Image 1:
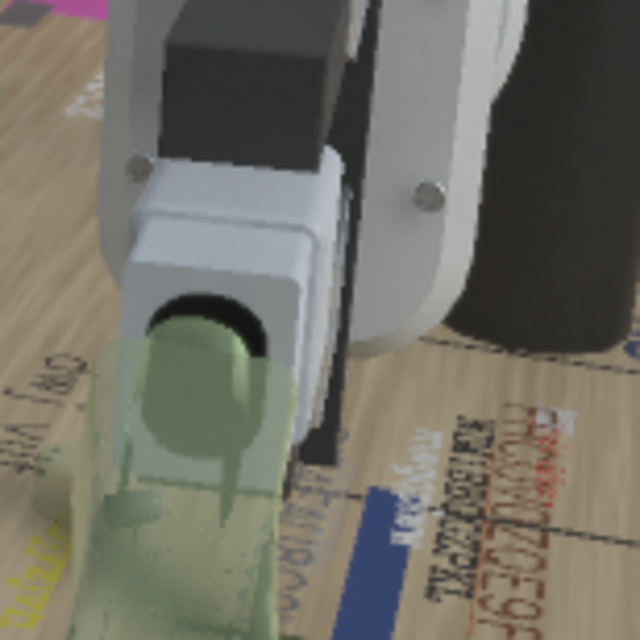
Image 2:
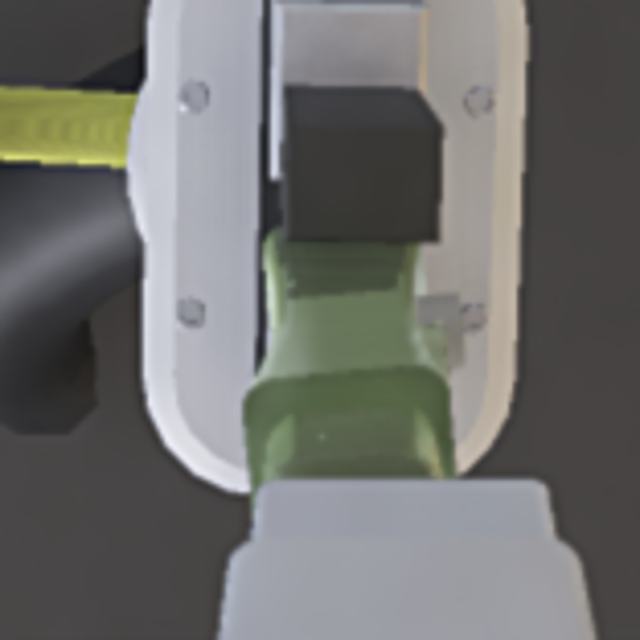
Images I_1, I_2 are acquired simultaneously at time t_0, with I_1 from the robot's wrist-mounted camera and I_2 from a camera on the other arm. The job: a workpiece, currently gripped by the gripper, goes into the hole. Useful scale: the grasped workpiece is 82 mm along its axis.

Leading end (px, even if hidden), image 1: (187, 393)
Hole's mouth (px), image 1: (204, 377)
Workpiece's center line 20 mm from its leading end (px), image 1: (180, 481)
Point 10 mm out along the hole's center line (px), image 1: (191, 416)
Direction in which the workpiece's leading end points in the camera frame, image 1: [0.06, -0.33, 0.94]
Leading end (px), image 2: (353, 510)
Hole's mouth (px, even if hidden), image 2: (401, 581)
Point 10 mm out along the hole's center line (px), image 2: (400, 530)
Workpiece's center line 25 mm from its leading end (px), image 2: (351, 428)
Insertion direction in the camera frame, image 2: [0.00, 0.29, -0.96]
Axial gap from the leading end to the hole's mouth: 13.7 mm
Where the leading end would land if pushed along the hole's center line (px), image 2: (352, 579)
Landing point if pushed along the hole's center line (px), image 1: (205, 340)
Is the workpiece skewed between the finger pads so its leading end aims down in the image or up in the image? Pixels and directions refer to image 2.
Down
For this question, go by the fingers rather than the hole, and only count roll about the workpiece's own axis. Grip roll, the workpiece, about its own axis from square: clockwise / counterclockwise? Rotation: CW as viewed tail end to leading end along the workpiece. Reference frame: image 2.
Clockwise
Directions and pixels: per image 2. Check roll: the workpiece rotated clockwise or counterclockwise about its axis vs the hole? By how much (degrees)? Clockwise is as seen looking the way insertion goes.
5.3° clockwise
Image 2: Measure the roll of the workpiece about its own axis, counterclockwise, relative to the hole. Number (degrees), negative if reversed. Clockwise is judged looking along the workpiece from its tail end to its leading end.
-5.3
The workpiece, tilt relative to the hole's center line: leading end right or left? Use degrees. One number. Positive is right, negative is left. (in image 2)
0.9
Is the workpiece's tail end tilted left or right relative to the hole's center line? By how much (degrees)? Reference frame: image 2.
0.9° left
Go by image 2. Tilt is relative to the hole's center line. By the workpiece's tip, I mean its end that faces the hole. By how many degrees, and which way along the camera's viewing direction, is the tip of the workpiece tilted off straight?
5.5° toward the camera
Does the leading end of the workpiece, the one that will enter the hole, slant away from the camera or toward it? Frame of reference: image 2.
toward
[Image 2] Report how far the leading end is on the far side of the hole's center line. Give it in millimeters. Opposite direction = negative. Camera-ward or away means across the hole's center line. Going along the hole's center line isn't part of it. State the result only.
-0.2
